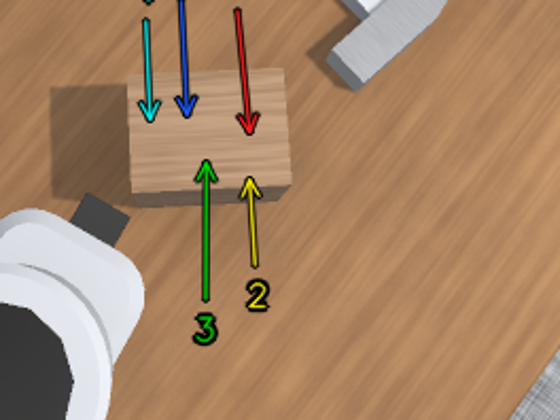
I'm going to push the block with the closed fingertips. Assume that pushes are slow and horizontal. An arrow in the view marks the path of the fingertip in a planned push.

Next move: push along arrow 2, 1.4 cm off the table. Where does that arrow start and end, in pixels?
From (255, 265) to (249, 179)

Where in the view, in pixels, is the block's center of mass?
(206, 142)

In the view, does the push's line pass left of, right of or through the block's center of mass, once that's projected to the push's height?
Right of it

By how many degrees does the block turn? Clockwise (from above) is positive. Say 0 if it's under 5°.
-38
